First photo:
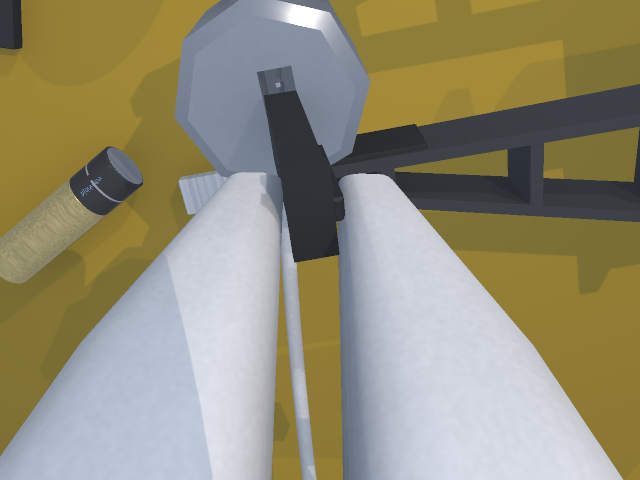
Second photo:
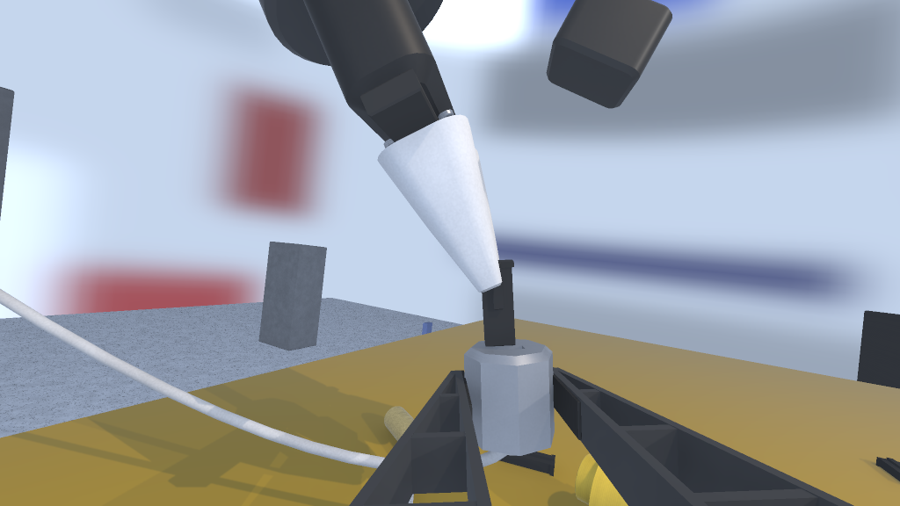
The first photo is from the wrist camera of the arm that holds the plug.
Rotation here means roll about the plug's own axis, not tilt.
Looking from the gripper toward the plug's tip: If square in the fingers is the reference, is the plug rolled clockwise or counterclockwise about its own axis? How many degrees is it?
7° counterclockwise
